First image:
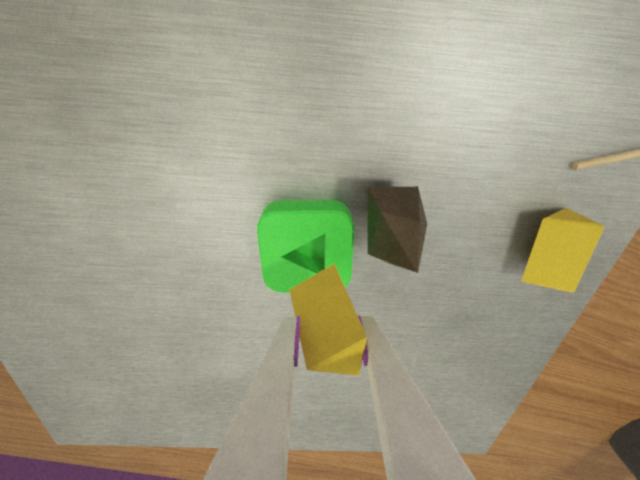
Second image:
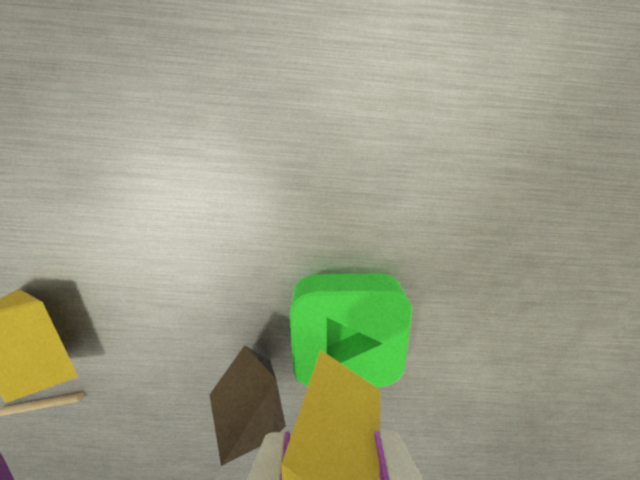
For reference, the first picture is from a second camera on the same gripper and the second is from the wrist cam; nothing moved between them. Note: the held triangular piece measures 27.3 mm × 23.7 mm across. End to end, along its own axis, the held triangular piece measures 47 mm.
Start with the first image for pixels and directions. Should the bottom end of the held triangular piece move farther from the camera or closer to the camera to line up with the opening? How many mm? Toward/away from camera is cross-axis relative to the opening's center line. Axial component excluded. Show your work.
The first image: tip at (318, 283), opening at (310, 256)
The second image: tip at (340, 381), opening at (345, 344)
Let g be the gap along the axis, d the offset away from the first image's camera, and s the offset to the right in the first image
s ≈ 4.6 mm
In the first image it looks 14.4 mm out along the axis: 0.53 g + 0.85 d - 0.02 s = 14.4
In the second image it looks 13.5 mm out along the axis: 0.67 g - 0.74 d - 0.11 s = 13.5
Solving: g = 23.5 mm, d = 2.4 mm
Final answer: closer, 2.4 mm
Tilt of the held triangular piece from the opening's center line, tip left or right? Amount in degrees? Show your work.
Tip at (318, 283)
30 mm back along its center line: (334, 329)
If it were straight, that would be at (319, 325)
The difference has a component of 15.1 px right
At about 2.25 px/mm, that's 15.1 / 2.25 = 6.7 mm
Its rear end leans asin(6.7 / 30) = 13° that way, so its tip points left
Final answer: left, 13 degrees
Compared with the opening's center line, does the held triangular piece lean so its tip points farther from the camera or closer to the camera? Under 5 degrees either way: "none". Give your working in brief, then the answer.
Tip at (318, 283)
30 mm back along its center line: (334, 329)
If it were straight, that would be at (319, 325)
The difference has a component of 6.0 px farther from the camera
At about 1.65 px/mm, that's 6.0 / 1.65 = 3.6 mm
Its rear end leans asin(3.6 / 30) = 7° that way, so its tip points closer to the camera
Final answer: closer
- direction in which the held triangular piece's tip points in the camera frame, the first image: [-0.24, -0.57, 0.79]
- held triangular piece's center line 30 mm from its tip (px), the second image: (325, 453)
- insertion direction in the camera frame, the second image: [-0.01, -0.37, 0.93]
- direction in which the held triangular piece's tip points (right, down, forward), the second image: [0.21, -0.24, 0.95]
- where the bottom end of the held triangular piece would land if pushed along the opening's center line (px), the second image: (336, 340)
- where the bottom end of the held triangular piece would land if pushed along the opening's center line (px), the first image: (317, 259)
